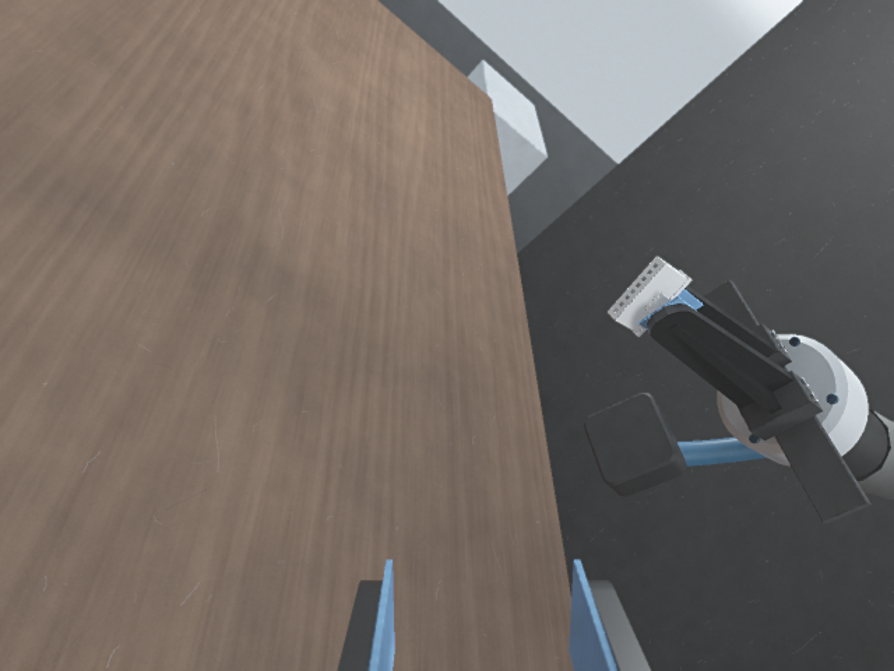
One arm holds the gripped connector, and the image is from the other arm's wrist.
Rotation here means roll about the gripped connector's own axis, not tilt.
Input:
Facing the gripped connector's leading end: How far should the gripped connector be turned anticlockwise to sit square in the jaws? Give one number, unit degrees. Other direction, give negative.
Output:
-16
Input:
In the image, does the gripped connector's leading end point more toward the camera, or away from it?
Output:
toward
